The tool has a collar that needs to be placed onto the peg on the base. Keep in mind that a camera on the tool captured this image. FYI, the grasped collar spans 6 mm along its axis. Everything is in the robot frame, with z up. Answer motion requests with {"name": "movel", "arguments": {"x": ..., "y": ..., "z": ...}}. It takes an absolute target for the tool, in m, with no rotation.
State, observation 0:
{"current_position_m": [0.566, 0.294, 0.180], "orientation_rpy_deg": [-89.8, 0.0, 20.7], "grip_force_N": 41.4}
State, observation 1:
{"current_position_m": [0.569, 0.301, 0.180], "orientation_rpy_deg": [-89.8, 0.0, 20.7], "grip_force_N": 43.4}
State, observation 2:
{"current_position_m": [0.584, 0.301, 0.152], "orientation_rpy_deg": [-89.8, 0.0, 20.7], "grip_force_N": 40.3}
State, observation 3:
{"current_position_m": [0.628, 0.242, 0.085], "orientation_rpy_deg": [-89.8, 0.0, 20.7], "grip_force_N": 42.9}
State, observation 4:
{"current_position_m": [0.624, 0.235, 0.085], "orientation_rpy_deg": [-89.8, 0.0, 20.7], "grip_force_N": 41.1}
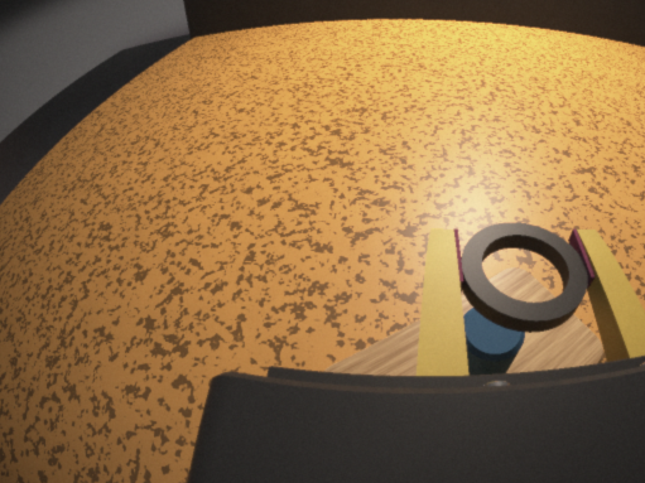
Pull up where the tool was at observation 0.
[0.566, 0.294, 0.180]
